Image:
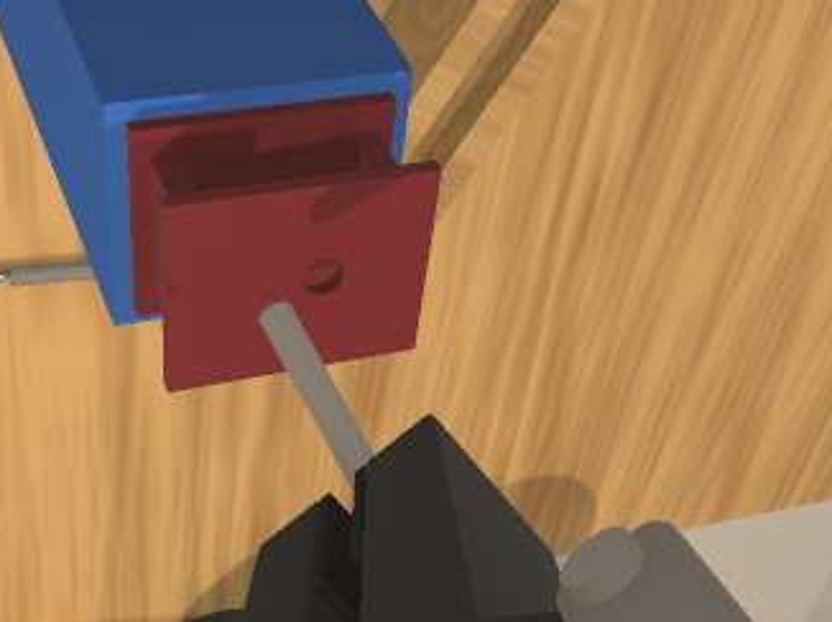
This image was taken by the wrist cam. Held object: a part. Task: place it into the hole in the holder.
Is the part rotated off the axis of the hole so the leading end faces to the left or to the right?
Left

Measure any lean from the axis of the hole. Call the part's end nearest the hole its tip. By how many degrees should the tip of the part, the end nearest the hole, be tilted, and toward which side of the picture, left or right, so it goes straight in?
2° to the right

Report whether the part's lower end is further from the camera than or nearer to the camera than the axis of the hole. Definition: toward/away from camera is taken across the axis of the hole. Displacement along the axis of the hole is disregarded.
Nearer

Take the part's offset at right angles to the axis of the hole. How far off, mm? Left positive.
6.0 mm

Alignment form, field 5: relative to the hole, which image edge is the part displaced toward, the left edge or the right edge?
Left edge

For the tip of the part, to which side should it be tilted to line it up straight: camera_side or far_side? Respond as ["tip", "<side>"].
["tip", "far_side"]

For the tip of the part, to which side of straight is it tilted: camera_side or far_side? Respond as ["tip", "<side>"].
["tip", "camera_side"]
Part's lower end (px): (273, 310)
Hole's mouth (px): (323, 276)
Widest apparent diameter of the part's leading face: 35 px
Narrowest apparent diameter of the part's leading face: 16 px
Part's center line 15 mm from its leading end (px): (342, 435)
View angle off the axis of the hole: 44 deg
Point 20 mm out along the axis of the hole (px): (392, 406)
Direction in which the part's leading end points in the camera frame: [-0.47, -0.84, 0.27]
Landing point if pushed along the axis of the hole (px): (252, 268)
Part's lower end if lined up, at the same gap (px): (345, 317)
